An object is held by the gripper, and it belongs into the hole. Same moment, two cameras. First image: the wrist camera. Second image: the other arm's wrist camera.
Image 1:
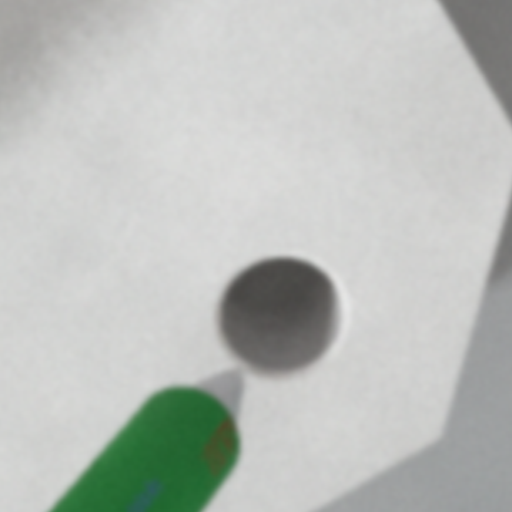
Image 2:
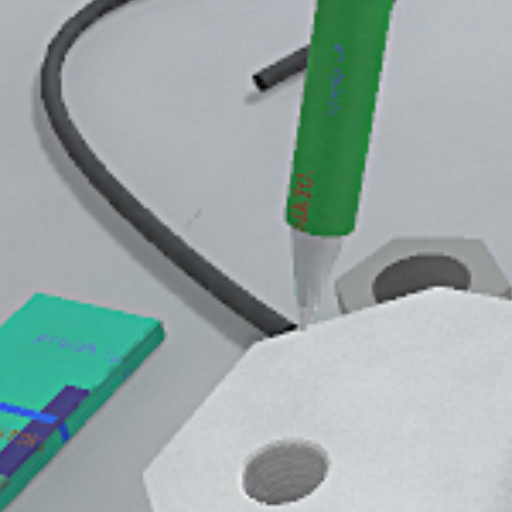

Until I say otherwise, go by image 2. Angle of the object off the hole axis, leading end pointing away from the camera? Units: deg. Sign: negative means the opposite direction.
-8

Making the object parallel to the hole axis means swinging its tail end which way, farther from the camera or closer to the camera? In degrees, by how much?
Closer, 8 deg

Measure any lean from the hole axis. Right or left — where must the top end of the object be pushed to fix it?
It must be pushed to the left.

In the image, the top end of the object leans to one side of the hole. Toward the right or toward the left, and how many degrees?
Toward the right, 20°

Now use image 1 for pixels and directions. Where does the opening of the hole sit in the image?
x=282, y=316

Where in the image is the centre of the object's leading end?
x=242, y=369

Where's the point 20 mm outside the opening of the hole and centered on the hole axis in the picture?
x=301, y=381

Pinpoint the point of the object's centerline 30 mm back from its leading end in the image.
x=143, y=492

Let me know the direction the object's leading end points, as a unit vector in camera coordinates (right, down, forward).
[0.36, -0.30, 0.88]

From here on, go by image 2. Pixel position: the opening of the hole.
x=283, y=471

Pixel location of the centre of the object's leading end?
x=302, y=329

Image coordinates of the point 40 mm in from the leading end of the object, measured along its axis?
x=342, y=76

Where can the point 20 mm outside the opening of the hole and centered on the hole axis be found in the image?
x=259, y=376

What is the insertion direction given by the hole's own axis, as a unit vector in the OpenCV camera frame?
[0.10, 0.80, 0.59]

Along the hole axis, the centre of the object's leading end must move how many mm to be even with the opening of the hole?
28.2 mm

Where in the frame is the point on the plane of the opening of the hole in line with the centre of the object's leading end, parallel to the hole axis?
x=334, y=466

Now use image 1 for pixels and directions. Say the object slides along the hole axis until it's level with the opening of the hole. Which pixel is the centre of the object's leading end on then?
x=221, y=278

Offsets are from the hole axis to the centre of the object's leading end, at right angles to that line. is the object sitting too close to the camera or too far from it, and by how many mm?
too close to the camera, 6.2 mm
